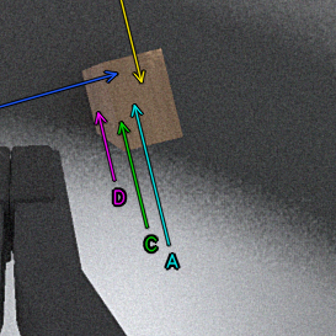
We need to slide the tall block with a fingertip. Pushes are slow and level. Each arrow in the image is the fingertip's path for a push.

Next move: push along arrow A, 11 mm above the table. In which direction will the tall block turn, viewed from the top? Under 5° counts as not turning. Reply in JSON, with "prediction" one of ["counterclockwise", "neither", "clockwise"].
{"prediction": "counterclockwise"}
